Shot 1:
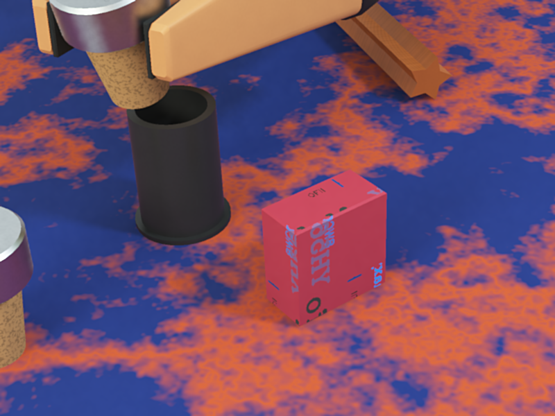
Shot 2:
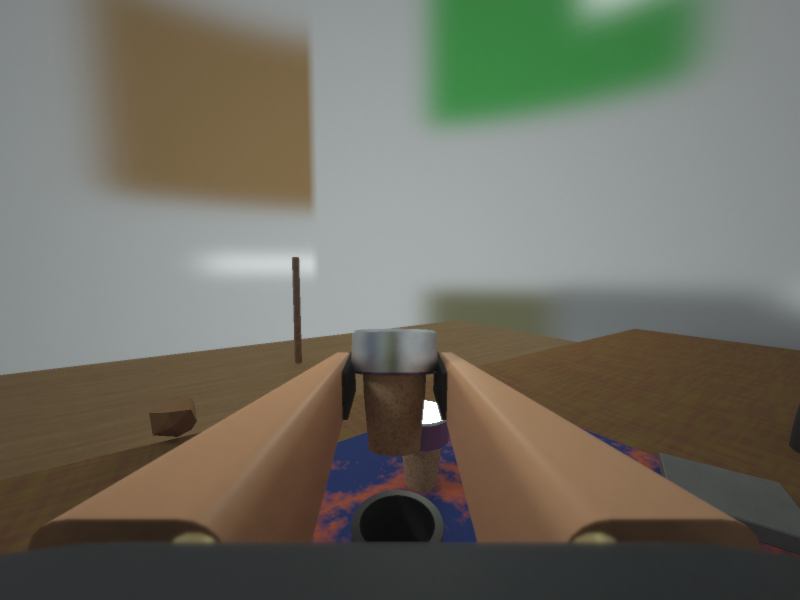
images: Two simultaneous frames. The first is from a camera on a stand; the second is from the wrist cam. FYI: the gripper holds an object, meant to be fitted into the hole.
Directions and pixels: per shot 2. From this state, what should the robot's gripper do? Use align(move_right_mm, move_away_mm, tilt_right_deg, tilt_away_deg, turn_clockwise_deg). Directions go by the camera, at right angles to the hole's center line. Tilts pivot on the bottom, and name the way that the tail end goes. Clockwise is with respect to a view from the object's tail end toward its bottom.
align(0.9, -15.7, 0, -14, 0)
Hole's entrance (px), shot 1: (171, 106)
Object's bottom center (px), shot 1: (139, 88)
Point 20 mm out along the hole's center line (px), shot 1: (164, 49)
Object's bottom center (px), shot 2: (394, 447)
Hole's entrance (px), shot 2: (397, 521)
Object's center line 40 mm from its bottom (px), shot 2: (394, 333)
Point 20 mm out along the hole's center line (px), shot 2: (397, 459)
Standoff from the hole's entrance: 14.5 mm
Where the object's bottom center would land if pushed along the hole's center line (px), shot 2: (394, 486)
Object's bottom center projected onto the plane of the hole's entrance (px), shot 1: (145, 130)
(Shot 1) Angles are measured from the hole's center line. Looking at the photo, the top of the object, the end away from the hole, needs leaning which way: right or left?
right
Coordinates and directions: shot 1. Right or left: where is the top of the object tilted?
left
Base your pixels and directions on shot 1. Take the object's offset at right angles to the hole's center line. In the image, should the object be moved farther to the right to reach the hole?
Yes
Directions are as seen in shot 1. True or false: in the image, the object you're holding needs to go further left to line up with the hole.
False
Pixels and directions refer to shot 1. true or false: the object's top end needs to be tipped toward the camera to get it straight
false
